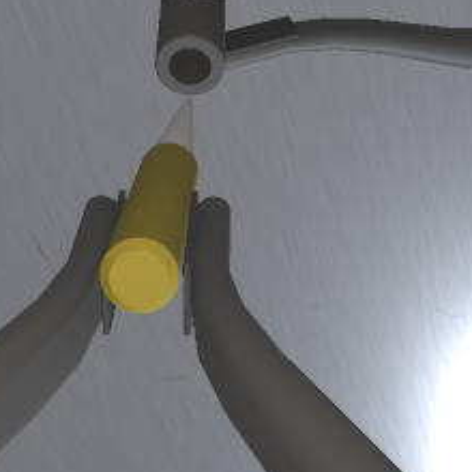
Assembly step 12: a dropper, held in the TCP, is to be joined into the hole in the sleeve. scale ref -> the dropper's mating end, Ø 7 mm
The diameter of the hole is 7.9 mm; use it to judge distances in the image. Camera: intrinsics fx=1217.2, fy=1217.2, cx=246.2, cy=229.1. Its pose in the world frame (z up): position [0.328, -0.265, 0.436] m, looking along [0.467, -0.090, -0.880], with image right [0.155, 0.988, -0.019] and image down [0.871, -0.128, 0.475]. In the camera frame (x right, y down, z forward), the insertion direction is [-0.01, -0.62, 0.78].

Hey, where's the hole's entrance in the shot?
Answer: (189, 66)

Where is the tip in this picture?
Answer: (188, 101)

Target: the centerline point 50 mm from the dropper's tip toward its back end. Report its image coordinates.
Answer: (171, 164)

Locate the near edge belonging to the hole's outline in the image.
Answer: (190, 48)

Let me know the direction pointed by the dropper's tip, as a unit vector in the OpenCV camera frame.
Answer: [0.00, -0.27, 0.96]

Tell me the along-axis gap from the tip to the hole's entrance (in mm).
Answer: 13.9 mm

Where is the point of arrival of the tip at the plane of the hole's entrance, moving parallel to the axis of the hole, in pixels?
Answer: (191, 61)

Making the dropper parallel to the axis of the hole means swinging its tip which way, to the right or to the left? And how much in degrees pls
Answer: Left, 2°

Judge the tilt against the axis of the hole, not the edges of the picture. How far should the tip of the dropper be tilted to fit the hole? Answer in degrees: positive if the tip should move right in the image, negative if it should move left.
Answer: -2°

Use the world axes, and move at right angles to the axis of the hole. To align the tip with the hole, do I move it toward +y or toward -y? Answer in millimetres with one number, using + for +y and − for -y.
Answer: -0.4

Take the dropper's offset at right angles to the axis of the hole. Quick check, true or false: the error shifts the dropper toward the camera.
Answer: True

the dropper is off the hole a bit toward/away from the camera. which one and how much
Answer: toward, 1.2 mm

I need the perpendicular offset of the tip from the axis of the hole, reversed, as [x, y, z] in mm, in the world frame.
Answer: [1.1, -0.4, -0.2]

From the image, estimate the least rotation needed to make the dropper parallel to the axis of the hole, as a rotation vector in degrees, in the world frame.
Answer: [3, 22, -1]

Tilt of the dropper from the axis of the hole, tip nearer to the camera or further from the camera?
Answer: Further

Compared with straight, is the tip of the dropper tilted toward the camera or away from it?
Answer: The tip is tilted 22° away from the camera.

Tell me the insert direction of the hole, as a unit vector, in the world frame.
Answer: [-0.17, 0.00, -0.98]
